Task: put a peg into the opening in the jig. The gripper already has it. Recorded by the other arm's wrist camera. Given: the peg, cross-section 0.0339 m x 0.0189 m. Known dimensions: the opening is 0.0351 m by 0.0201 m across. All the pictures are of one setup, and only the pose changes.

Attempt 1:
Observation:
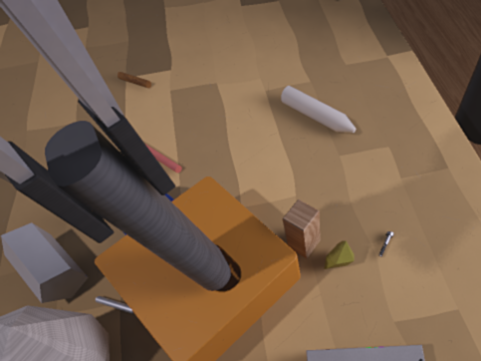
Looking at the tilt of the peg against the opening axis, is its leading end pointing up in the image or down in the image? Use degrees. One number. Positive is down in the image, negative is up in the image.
2

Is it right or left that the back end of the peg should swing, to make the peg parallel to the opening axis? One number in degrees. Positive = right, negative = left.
11

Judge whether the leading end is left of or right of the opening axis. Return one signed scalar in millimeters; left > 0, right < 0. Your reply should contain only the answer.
2

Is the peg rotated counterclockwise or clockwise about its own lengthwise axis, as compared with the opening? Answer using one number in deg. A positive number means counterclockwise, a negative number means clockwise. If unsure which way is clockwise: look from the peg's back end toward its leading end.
-13

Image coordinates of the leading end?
[211, 266]

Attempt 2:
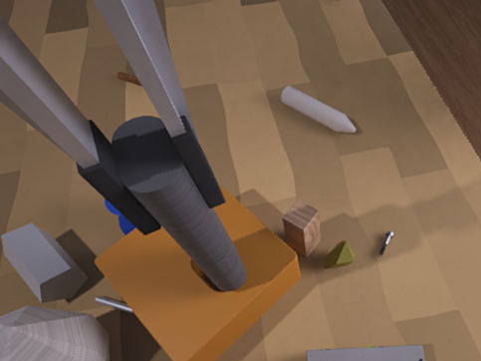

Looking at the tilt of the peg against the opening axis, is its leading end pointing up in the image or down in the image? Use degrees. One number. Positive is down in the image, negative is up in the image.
0

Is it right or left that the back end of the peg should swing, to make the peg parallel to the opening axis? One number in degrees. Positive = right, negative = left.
0

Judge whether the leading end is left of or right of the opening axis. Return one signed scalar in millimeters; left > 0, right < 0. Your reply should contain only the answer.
-8

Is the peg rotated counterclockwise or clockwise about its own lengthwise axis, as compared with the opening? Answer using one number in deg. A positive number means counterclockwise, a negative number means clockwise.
-20

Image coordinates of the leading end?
[226, 265]

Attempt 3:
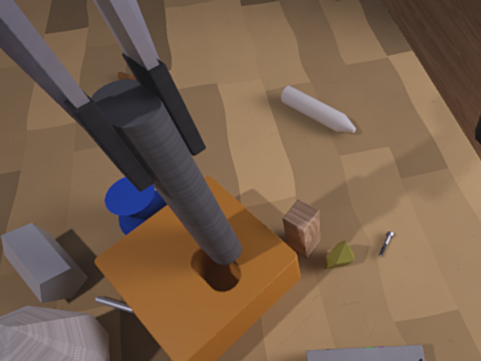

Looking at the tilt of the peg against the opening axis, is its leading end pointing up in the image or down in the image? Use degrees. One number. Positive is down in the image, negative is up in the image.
6

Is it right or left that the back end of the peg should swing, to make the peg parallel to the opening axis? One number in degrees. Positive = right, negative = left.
4

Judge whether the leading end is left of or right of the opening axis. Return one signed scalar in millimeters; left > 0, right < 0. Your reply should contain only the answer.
-2

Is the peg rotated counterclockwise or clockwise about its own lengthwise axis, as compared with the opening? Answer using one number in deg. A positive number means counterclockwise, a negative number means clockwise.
0

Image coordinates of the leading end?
[219, 244]

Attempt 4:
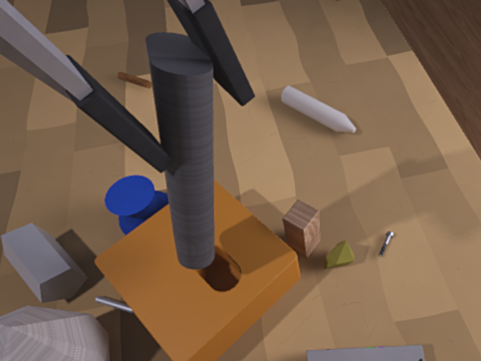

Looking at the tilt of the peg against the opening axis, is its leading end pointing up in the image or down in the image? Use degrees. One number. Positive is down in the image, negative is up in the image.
16

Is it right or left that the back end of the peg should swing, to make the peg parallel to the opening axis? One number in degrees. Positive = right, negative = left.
-13

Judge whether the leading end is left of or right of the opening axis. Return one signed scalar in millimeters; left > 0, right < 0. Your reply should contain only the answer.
5

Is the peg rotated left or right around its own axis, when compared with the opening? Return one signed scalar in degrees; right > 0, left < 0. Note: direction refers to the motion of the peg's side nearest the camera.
-25

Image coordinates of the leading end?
[194, 245]

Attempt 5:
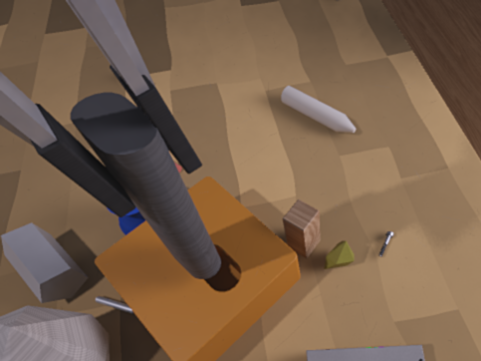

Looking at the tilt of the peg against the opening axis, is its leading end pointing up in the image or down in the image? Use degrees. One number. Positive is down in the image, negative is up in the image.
3

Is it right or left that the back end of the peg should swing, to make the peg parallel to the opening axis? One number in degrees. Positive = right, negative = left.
-3

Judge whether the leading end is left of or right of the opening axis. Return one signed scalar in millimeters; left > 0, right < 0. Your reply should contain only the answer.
9

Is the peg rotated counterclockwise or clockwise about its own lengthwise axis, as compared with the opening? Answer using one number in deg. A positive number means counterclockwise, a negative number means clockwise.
2

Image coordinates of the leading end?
[196, 256]
